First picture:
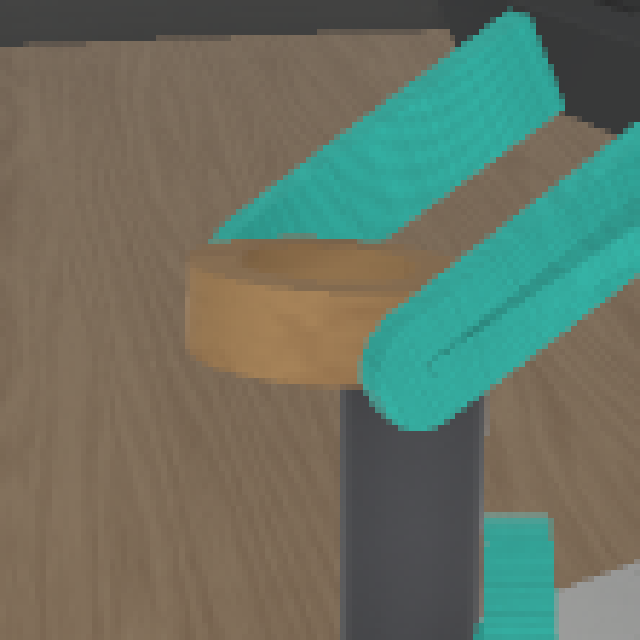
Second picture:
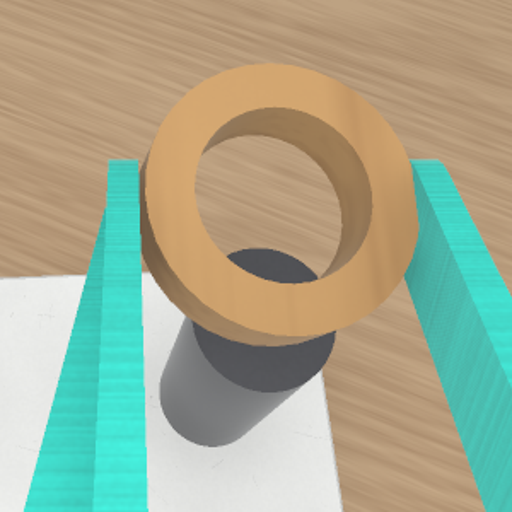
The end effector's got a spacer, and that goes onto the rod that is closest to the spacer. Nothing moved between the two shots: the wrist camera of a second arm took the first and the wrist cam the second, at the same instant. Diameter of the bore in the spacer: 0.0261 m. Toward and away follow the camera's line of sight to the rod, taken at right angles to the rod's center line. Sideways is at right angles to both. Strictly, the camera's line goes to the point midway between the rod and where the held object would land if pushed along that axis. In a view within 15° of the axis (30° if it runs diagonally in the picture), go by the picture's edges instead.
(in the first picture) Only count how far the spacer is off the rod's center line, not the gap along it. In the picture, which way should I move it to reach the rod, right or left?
right

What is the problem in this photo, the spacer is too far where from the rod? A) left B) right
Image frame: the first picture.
A

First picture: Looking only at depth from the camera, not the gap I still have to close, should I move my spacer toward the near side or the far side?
Toward the far side.

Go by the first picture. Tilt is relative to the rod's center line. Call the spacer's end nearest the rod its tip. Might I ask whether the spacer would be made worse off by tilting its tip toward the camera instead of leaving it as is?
Yes

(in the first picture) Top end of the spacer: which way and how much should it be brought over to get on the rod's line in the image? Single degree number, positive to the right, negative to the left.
-3°

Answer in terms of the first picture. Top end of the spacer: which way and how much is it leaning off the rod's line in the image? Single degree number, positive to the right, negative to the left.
3°
